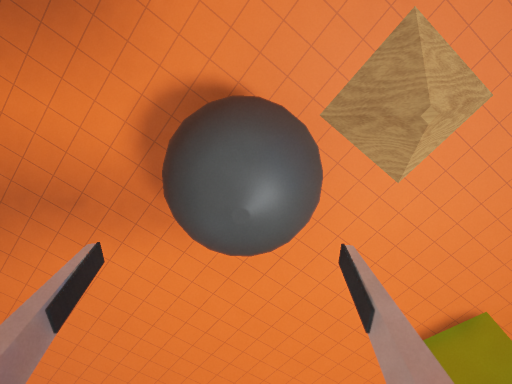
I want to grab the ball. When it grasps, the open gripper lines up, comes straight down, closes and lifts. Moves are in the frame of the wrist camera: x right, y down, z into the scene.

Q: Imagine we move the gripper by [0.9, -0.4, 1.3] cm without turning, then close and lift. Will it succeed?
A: No
